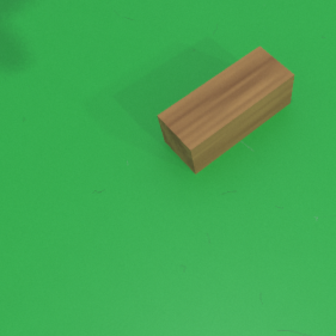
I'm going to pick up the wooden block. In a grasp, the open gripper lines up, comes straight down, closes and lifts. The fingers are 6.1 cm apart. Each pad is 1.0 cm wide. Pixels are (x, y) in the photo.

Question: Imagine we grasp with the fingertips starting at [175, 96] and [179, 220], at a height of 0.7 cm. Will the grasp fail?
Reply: Yes.
